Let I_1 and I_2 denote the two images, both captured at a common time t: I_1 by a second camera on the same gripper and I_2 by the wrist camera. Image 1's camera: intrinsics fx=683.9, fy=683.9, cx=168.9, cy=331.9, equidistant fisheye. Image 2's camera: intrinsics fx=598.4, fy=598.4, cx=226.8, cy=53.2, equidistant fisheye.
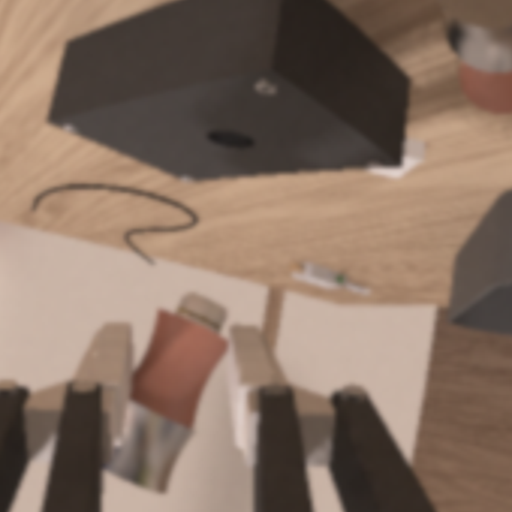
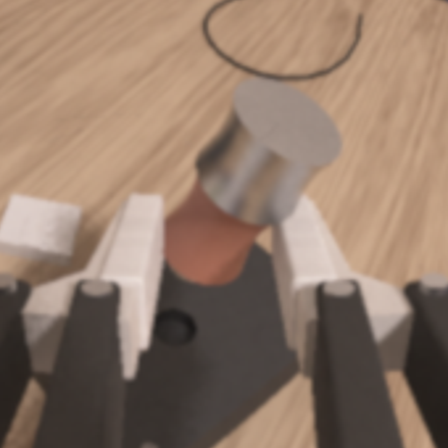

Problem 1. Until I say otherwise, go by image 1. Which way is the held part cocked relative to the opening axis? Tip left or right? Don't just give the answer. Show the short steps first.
Tip at [207, 301]
30 mm back along its center line: [154, 411]
If it were straight, that would be at [186, 421]
The difference has a component of 32.5 px left
At about 4.1 px/mm, that's 32.5 / 4.1 = 7.9 mm
Its back end leans asin(7.9 / 30) = 15° that way, so its tip points right
Final answer: right
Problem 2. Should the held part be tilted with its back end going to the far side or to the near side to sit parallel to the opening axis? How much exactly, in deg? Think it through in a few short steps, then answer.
If it were straight, the held part would be seen about 84° from end-on
It's seen about 83° from end-on
Its back end leans 84 - 83 = 1° to the near side, so its tip points to the far side
Final answer: far side, 1°
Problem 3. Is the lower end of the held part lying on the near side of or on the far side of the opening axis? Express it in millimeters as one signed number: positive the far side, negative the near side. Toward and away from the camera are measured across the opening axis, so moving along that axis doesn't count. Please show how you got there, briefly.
Image 1: tip at [207, 301], opening at [230, 139]
Image 2: tip at [189, 262], opening at [174, 327]
Let g be the gap along the axis, d the offset away from image 1's camera, and s the offset to the right in image 1
s ≈ 1.2 mm
In image 1 it looks 39.6 mm out along the axis: 0.94 g + 0.33 d = 39.6
In image 2 it looks 15.3 mm out along the axis: 0.53 g + 0.84 d - 0.12 s = 15.3
Solving: g = 45.8 mm, d = -10.5 mm
Final answer: -10.5
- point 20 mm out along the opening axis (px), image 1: [218, 209]
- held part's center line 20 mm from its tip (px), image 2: [226, 210]
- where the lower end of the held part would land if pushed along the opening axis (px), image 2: [169, 357]
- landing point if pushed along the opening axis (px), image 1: [237, 127]
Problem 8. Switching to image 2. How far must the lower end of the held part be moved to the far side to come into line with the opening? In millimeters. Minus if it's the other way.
10.8
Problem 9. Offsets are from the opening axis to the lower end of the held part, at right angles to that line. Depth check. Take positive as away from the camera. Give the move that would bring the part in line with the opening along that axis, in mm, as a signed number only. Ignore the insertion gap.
+10.8
